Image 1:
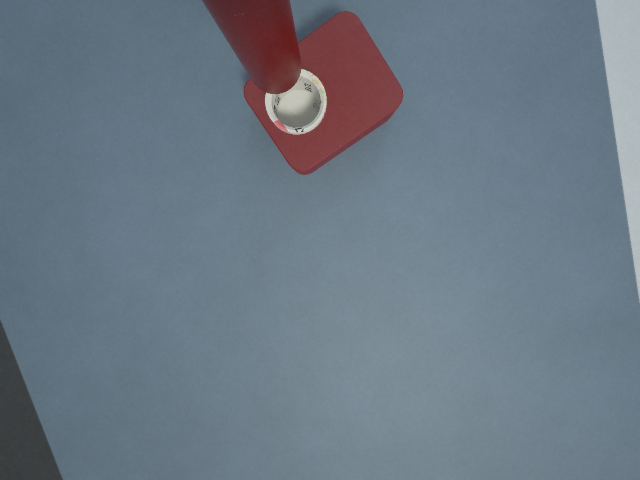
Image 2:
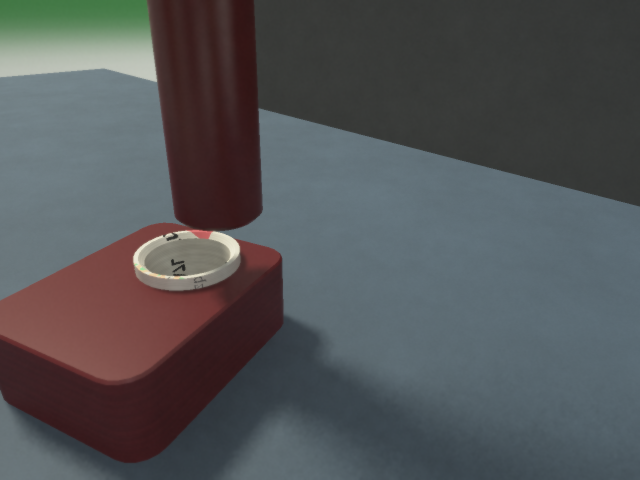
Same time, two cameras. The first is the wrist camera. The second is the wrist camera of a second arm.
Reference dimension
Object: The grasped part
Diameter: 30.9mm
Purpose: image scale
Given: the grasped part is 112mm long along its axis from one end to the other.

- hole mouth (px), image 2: (187, 252)
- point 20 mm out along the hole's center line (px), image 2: (181, 204)
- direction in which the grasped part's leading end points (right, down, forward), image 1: [0.03, -0.12, 0.99]
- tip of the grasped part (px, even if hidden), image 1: (275, 67)
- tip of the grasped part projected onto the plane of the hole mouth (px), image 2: (223, 260)
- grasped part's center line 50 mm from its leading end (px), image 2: (207, 68)
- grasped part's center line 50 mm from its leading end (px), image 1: (254, 15)
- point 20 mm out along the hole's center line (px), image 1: (292, 89)
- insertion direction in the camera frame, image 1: [0.03, -0.12, 0.99]
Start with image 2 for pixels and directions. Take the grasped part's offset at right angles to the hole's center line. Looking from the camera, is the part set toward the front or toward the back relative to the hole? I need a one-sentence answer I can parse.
It is set toward the front.
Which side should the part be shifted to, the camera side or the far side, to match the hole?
The far side, 9.8 mm.
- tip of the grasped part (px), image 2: (219, 215)
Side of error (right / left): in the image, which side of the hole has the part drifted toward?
Right
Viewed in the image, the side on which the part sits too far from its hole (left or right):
Right
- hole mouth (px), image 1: (295, 100)
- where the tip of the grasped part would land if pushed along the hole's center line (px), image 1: (280, 80)
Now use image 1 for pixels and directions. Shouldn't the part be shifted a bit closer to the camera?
Yes
